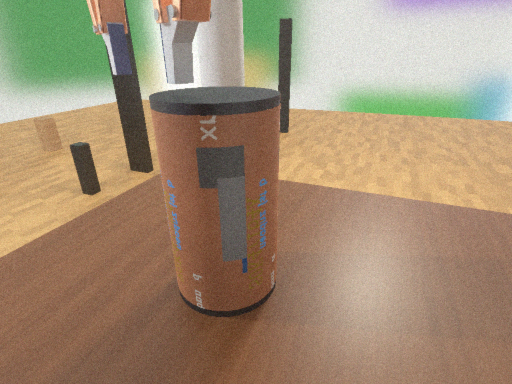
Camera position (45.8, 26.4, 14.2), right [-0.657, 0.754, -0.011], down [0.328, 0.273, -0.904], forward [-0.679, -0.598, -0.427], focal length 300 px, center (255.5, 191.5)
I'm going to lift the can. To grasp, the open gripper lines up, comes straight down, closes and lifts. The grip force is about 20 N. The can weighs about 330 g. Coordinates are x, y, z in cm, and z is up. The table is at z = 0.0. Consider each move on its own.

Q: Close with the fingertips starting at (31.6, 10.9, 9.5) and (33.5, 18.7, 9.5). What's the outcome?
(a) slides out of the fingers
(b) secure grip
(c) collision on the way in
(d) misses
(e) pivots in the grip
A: a

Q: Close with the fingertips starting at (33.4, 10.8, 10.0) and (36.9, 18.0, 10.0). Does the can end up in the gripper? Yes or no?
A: Yes

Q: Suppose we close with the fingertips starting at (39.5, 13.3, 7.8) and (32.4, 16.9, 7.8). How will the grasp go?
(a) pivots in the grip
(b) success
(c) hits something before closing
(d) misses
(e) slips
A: b

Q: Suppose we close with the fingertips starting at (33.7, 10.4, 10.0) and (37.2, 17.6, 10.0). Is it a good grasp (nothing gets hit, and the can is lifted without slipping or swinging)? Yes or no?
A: Yes

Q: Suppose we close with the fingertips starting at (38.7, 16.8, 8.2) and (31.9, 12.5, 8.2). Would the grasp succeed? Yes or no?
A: Yes

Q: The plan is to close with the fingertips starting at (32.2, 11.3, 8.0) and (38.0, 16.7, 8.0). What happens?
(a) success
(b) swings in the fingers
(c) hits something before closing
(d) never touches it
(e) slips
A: a

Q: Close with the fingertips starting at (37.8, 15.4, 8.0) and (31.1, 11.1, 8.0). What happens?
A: A finger hits the can on the way in.

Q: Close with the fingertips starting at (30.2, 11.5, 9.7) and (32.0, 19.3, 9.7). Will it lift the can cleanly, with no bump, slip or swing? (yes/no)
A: no

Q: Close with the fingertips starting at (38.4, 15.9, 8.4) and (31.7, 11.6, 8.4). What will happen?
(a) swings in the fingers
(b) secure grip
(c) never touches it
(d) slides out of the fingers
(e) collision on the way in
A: b
